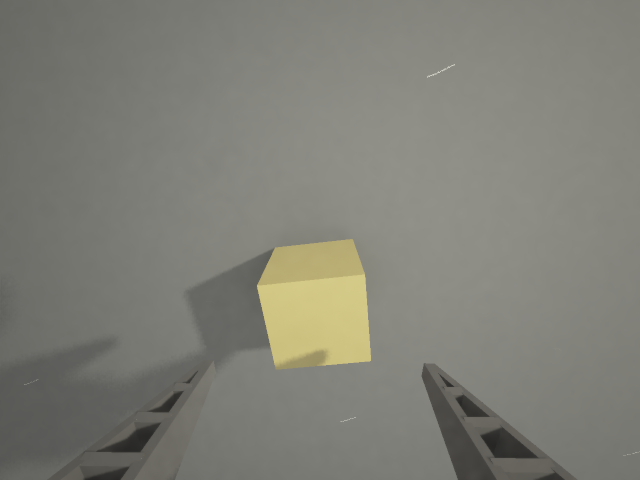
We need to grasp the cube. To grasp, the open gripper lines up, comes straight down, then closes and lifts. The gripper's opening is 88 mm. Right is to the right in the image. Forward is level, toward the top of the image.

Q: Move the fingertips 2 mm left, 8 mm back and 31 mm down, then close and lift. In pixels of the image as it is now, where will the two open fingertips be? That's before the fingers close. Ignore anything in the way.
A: (235, 334) and (395, 336)

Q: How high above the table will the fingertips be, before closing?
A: 61 mm

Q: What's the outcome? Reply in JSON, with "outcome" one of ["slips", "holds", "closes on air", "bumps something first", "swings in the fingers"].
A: {"outcome": "closes on air"}

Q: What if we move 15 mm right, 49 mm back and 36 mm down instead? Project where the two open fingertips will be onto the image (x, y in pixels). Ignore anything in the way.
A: (272, 383) and (415, 385)

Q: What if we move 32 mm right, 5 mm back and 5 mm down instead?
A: (291, 367) and (487, 370)
